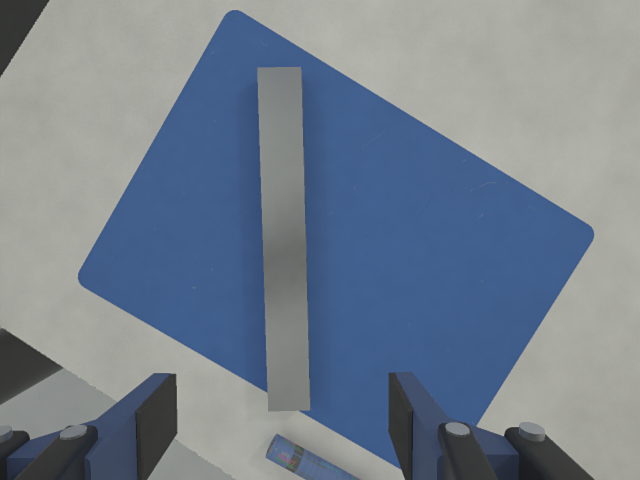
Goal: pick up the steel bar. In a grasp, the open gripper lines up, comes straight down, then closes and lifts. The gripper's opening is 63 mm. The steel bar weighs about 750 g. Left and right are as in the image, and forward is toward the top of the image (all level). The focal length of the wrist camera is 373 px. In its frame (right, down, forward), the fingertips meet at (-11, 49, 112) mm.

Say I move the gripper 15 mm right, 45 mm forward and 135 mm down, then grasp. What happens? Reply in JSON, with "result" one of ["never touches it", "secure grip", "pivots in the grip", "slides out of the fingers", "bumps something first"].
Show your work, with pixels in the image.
Open fingertips: (275, 235) and (371, 235)
Their height above the table: 9 mm
Way in: a finger hits the steel bar at (273, 249).
Answer: {"result": "bumps something first"}

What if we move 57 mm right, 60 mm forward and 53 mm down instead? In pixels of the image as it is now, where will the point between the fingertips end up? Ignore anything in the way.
(424, 208)

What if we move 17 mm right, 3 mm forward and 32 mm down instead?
(335, 354)

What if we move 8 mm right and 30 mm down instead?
(310, 364)
